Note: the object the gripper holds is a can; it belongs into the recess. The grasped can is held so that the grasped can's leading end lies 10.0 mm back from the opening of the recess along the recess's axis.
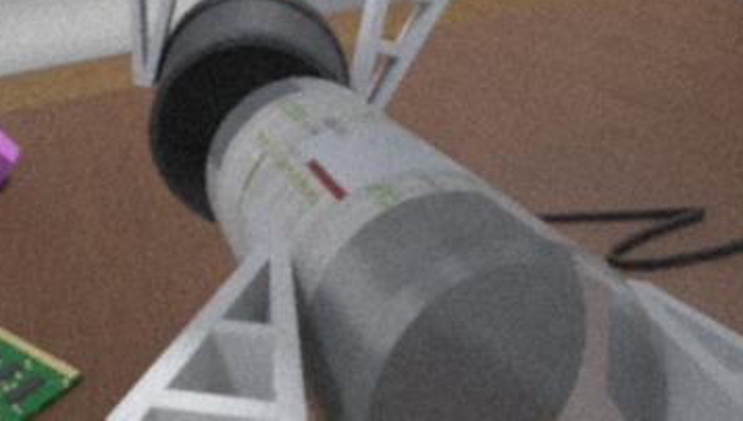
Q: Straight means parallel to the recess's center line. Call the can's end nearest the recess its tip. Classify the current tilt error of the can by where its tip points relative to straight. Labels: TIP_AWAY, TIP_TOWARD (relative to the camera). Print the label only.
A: TIP_AWAY
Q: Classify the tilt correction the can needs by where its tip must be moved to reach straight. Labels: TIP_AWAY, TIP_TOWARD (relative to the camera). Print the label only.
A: TIP_TOWARD
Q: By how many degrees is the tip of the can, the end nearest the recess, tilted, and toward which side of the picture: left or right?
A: 15° to the left
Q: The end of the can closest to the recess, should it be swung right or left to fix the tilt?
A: It should be swung right.
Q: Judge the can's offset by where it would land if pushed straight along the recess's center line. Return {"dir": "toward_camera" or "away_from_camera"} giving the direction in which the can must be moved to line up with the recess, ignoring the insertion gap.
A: {"dir": "toward_camera"}
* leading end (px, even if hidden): [297, 168]
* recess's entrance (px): [251, 136]
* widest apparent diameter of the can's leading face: 170 px
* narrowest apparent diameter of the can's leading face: 159 px
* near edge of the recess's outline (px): [247, 45]
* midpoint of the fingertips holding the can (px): [444, 318]
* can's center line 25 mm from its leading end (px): [337, 214]
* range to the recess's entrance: 19.3 cm
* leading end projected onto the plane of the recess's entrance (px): [295, 147]
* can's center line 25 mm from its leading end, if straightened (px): [302, 234]
